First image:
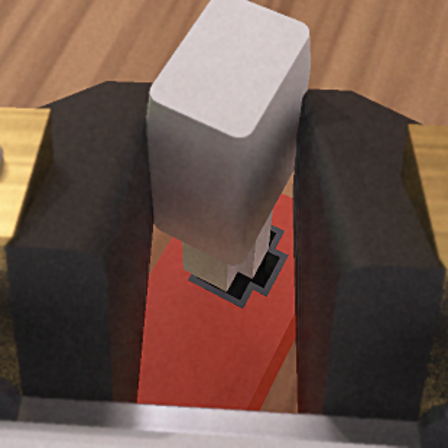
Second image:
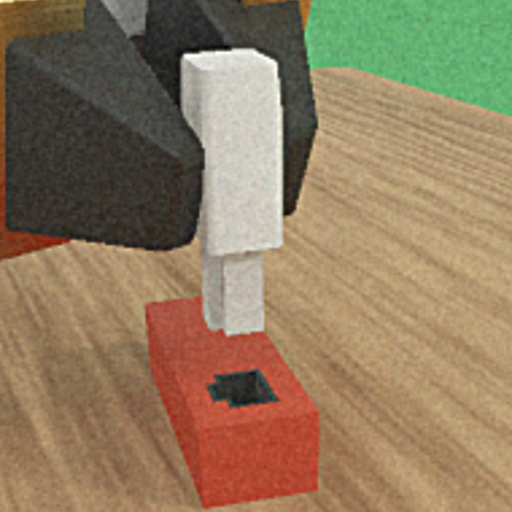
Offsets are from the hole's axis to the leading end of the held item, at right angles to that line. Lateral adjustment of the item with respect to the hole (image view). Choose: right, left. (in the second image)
Right
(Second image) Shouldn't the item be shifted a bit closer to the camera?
Yes
